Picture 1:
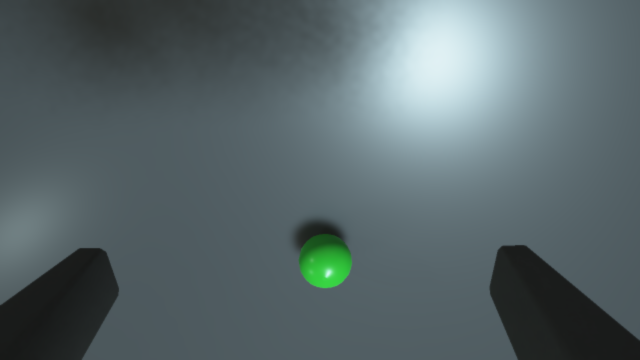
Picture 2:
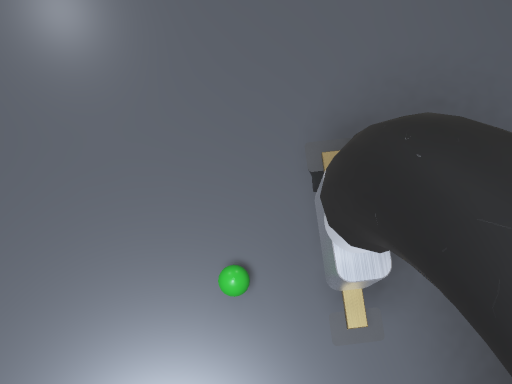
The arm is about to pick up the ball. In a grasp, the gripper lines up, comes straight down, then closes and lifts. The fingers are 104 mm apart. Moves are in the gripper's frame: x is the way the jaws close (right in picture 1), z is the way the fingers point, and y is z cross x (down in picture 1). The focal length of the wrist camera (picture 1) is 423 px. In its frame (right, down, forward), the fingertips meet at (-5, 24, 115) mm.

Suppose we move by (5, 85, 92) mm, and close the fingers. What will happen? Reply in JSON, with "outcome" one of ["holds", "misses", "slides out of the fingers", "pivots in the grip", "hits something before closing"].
{"outcome": "slides out of the fingers"}

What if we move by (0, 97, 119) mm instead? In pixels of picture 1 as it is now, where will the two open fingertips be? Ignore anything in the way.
(238, 260) and (403, 259)

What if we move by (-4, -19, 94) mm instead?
(188, 97) and (421, 93)
